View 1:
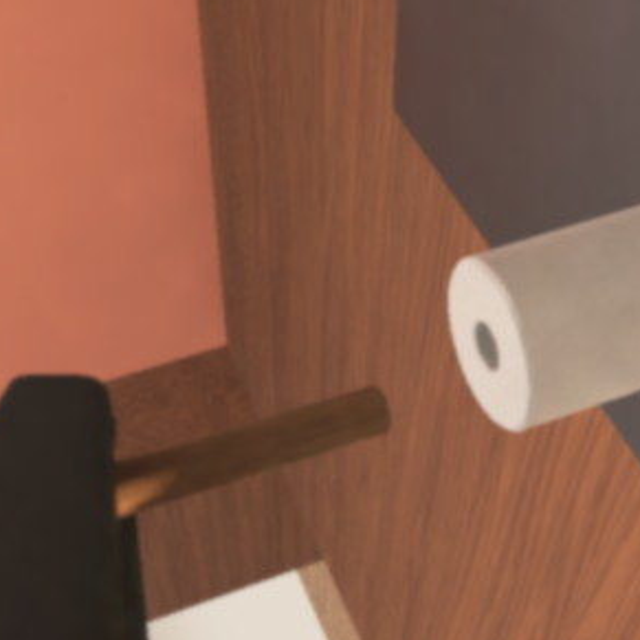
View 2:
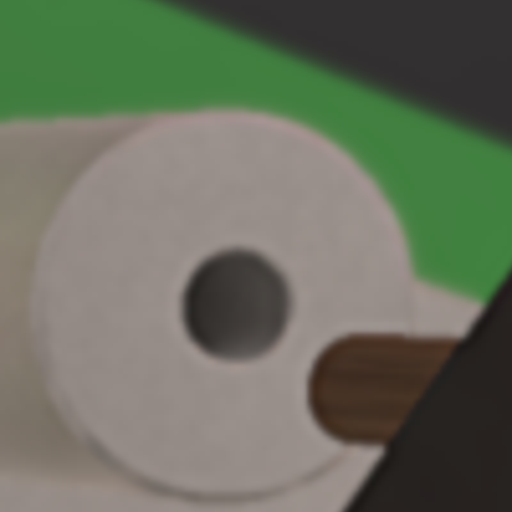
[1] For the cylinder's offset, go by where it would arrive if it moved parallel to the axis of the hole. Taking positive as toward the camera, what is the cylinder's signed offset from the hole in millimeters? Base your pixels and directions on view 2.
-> +1 mm

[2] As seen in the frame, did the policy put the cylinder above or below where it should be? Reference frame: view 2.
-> Below

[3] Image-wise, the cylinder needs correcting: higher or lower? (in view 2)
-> Higher

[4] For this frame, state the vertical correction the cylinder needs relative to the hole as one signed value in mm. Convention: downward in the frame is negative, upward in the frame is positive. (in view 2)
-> +3 mm
